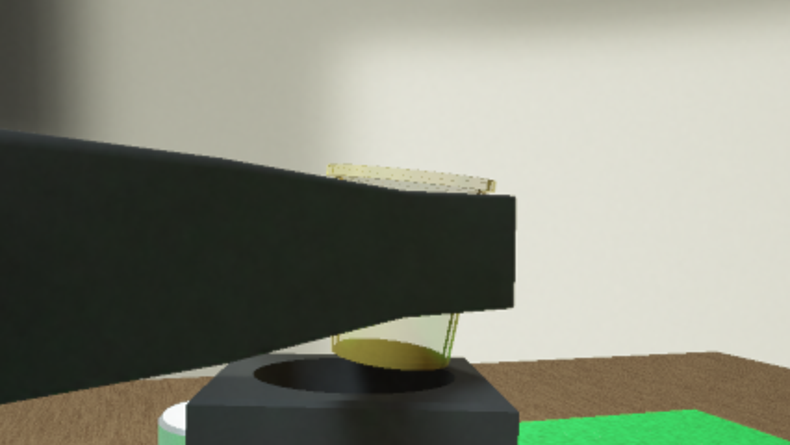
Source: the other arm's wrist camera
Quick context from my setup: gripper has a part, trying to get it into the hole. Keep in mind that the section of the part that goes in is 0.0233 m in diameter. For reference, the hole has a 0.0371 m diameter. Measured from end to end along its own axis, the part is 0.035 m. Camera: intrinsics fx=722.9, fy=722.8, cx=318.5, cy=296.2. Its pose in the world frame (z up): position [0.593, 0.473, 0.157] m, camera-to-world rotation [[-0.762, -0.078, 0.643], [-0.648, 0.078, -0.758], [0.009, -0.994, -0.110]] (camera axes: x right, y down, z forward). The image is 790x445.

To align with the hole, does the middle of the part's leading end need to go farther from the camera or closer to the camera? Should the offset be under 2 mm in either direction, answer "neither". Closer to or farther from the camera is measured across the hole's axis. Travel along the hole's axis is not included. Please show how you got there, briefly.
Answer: Tip at (389, 354), hole at (353, 373)
Gap along the axis ≈ 2.2 mm
Pushed straight in, it lands at (389, 365)
Its miss has a component of 8.5 px farther from the camera
Scale that way ≈ 0.89 px/mm
Offset = 8.5 / 0.89 = 9.6 mm
=> closer

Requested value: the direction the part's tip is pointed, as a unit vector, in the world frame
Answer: [0.09, 0.04, -1.00]

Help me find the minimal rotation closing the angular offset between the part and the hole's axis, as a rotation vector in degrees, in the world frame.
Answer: [0, 6, 0]

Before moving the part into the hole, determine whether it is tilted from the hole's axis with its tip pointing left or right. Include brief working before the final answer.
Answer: Tip at (389, 354)
30 mm back along its center line: (407, 202)
If it were straight, that would be at (392, 201)
The difference has a component of 15.0 px right
At about 5.23 px/mm, that's 15.0 / 5.23 = 2.9 mm
Its tail end leans asin(2.9 / 30) = 6° that way, so its tip points left
=> left

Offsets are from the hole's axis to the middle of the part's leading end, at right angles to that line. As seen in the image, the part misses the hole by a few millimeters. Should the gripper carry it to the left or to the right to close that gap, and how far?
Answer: To the left, 6.7 mm

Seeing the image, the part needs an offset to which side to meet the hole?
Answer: The left

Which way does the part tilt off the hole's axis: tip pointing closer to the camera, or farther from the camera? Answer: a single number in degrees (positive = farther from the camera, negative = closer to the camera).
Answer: +3

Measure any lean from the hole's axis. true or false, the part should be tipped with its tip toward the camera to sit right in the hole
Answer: true
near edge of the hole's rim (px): (350, 393)
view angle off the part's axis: 78 degrees
